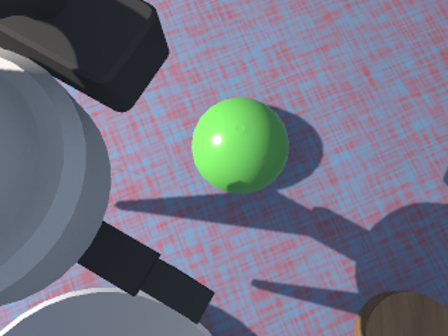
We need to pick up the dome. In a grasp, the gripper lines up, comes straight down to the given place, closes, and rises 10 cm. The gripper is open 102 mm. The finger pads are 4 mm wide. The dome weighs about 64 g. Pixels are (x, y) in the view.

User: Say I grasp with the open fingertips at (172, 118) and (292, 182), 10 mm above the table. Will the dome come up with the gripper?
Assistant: Yes
